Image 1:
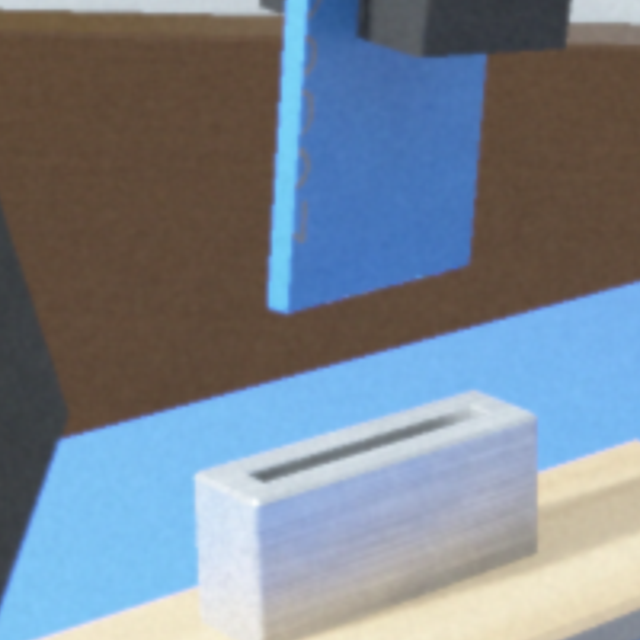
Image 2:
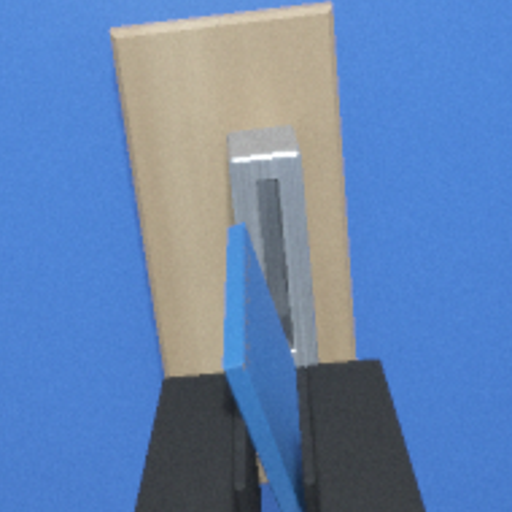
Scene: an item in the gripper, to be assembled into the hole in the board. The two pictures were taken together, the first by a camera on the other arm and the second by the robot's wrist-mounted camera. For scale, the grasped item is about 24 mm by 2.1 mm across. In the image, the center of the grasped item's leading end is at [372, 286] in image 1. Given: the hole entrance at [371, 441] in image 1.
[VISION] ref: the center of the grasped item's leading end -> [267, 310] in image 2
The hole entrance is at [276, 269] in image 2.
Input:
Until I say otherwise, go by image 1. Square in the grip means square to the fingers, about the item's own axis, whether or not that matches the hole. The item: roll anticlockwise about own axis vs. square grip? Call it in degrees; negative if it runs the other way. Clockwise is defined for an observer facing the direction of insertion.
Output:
12

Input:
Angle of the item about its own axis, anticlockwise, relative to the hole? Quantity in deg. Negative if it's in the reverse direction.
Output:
12

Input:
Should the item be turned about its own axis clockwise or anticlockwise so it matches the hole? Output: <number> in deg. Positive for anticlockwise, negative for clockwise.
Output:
-12

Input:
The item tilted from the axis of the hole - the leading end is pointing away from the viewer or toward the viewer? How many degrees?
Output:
toward, 1 degree

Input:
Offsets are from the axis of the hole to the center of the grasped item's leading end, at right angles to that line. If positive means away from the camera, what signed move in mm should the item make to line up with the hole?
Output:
+2 mm

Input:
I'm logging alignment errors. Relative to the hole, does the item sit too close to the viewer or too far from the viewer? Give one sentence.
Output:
It sits too close to the viewer.

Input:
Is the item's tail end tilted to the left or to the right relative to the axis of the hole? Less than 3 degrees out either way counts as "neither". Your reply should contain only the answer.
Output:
right
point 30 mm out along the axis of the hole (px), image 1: [363, 114]
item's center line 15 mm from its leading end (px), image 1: [385, 117]
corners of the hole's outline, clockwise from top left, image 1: [245, 472], [469, 405], [489, 413], [264, 481]
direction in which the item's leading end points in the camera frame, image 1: [-0.10, 0.97, 0.23]
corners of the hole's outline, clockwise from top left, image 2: [256, 182], [278, 179], [294, 350], [274, 353]
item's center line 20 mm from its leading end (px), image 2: [270, 398]
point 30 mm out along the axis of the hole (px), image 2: [291, 368]
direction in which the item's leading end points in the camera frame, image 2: [0.00, -0.55, 0.83]
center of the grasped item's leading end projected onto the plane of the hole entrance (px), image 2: [261, 265]
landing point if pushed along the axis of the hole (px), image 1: [377, 449]

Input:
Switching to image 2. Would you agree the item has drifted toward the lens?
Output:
Yes

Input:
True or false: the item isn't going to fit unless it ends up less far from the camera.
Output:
False
